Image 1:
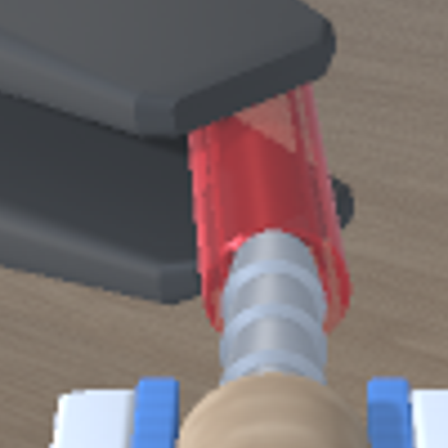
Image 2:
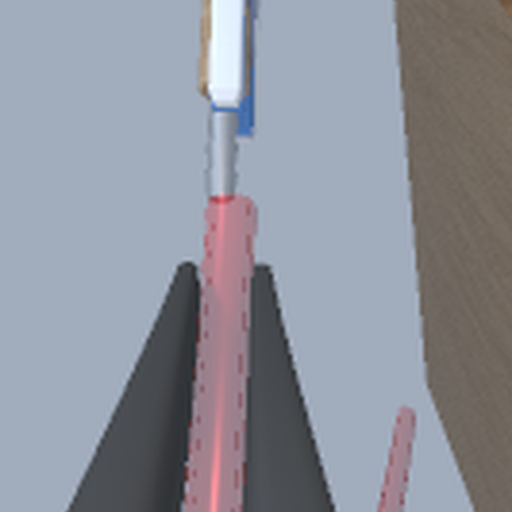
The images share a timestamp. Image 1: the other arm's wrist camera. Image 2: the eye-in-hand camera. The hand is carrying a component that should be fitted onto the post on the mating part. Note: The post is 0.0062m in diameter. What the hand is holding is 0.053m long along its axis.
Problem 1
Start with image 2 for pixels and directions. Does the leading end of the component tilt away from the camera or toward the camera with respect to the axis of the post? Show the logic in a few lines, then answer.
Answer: If it were straight, the component would be seen about 73° from end-on
It's seen about 69° from end-on
Its tail end leans 73 - 69 = 4° toward the camera, so its leading end points away from the camera
Final answer: Away
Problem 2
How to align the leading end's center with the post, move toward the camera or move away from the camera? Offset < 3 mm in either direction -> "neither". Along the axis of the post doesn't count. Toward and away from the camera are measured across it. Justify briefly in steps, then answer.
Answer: Image 2: leading end at (232, 202), post at (220, 199)
Image 1: leading end at (277, 294), post at (273, 266)
Let g be the gap along the axis, d the offset away from image 2's camera, and s the offset to the right in image 2
s ≈ 2.1 mm
In image 2 it looks 0.4 mm out along the axis: 0.96 g + 0.29 d = 0.4
In image 1 it looks 0.2 mm across the axis (right is positive): 0.99 d + 0.16 s = 0.2
Solving: g = 0.5 mm, d = -0.1 mm
Final answer: neither
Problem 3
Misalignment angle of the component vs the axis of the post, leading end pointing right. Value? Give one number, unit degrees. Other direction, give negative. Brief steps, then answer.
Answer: Leading end at (232, 202)
50 mm back along its center line: (213, 504)
If it were straight, that would be at (223, 504)
The difference has a component of 9.7 px left
At about 6.35 px/mm, that's 9.7 / 6.35 = 1.5 mm
Its tail end leans asin(1.5 / 50) = 2° that way, so its leading end points right
Final answer: +2
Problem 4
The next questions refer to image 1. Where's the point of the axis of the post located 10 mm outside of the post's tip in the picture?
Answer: (273, 195)
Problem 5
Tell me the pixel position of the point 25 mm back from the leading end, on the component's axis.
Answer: (252, 121)
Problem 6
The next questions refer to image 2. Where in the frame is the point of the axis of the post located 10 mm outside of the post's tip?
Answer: (218, 253)
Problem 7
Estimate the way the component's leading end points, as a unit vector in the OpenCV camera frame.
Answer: [0.04, -0.89, 0.46]
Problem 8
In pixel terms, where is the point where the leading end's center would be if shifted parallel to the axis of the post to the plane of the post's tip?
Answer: (232, 199)
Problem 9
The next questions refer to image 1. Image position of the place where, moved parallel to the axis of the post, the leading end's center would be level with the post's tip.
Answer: (277, 298)
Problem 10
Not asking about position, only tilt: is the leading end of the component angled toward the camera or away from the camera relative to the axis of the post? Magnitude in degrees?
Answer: Away, 1°
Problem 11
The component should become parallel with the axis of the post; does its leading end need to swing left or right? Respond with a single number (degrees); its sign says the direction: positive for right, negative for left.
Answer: -4
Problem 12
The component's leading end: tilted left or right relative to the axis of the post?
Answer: Right
